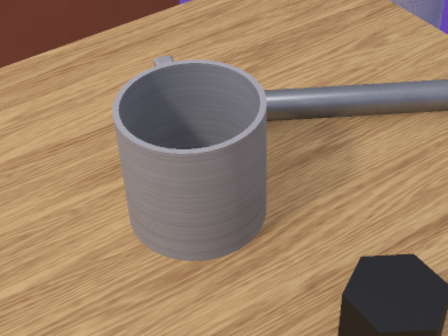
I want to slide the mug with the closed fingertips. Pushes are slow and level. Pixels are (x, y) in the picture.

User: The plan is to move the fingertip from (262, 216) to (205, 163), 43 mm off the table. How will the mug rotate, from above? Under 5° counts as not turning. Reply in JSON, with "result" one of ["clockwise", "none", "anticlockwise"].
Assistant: {"result": "none"}
